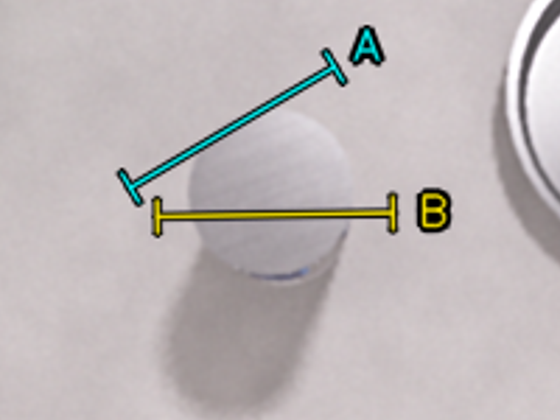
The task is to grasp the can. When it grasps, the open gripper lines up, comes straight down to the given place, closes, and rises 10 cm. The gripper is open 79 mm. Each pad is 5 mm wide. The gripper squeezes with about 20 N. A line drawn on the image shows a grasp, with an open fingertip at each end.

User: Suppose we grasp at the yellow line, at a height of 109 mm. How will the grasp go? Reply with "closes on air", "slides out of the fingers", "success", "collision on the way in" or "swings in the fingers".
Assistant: success
